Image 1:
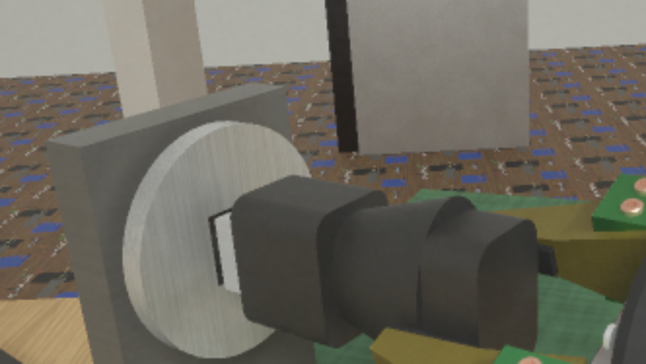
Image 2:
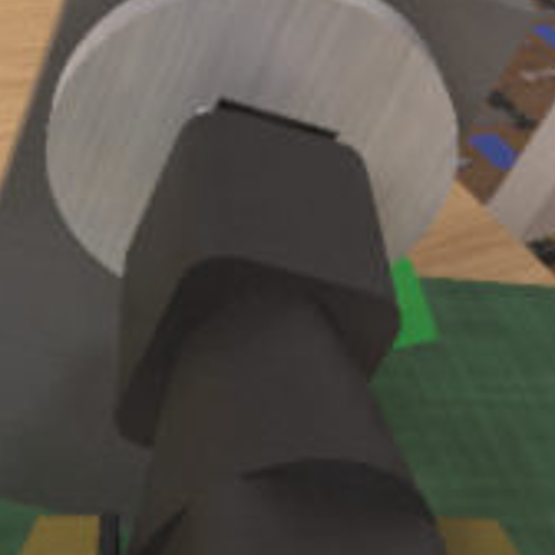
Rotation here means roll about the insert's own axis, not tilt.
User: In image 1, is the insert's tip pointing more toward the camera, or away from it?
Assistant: away
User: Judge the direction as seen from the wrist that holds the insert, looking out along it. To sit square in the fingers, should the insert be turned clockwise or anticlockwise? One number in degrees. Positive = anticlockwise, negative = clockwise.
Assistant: 20
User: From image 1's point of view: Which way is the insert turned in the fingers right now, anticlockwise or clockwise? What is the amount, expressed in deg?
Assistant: clockwise, 20°
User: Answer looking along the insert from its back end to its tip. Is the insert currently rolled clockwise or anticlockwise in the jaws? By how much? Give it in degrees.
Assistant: clockwise, 20°
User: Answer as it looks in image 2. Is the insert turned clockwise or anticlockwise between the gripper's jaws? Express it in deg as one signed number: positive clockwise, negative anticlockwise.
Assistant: 20
